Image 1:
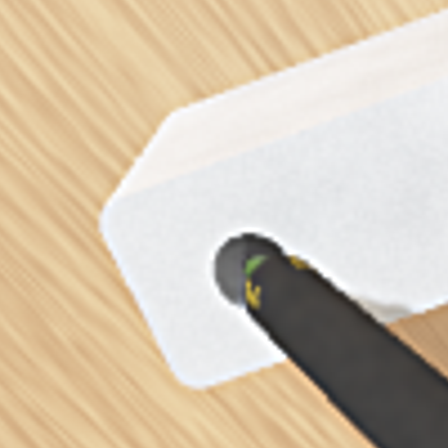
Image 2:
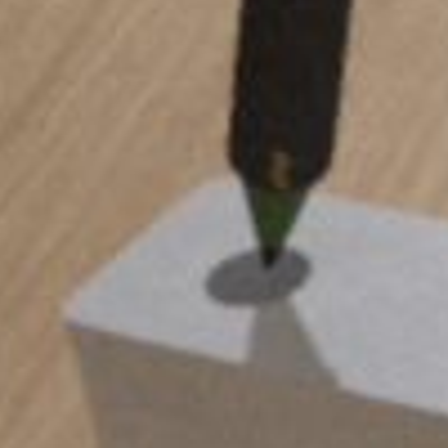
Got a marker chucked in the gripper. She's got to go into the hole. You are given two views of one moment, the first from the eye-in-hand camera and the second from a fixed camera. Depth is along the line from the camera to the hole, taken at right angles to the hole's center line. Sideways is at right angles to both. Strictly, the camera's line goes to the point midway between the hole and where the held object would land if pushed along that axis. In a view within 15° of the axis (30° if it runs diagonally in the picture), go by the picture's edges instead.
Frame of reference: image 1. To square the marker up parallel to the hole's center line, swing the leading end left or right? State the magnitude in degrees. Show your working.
Leading end at [247, 261]
50 mm back along its center line: [348, 354]
If it were straight, that would be at [208, 375]
The difference has a component of 125.6 px right
At about 7.66 px/mm, that's 125.6 / 7.66 = 16.4 mm
Its tail end leans asin(16.4 / 50) = 19° that way, so its leading end points left
Final answer: 19 degrees right

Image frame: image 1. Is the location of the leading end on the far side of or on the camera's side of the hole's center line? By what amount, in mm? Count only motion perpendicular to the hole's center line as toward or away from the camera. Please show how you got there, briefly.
Image 1: leading end at [247, 261], hole at [253, 272]
Image 2: leading end at [268, 265], hole at [258, 276]
Let g be the gap along the axis, d the offset away from image 1's camera, and s the offset to the right in image 1
s ≈ -1.3 mm
In image 1 it looks -1.4 mm out along the axis: 0.32 g + 0.95 d + 0.01 s = -1.4
In image 2 it looks 1.1 mm out along the axis: 0.84 g - 0.05 d - 0.53 s = 1.1
Solving: g = 0.4 mm, d = -1.6 mm
Final answer: 1.6 mm to the camera's side

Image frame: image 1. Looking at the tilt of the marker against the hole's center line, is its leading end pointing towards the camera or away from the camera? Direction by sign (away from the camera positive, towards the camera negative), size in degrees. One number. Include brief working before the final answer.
Leading end at [247, 261]
50 mm back along its center line: [348, 354]
If it were straight, that would be at [208, 375]
The difference has a component of 59.0 px towards the camera
At about 6.94 px/mm, that's 59.0 / 6.94 = 8.5 mm
Its tail end leans asin(8.5 / 50) = 10° that way, so its leading end points away from the camera
Final answer: 10

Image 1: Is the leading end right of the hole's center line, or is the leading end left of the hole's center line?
Left
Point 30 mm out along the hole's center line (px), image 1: [232, 336]
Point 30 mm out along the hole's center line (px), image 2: [212, 63]
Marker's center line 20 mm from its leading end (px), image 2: [280, 153]
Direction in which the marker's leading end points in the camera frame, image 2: [-0.21, 0.72, 0.67]
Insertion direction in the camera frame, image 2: [0.08, 0.87, 0.48]
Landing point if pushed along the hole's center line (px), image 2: [268, 267]
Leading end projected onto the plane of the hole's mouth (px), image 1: [248, 261]
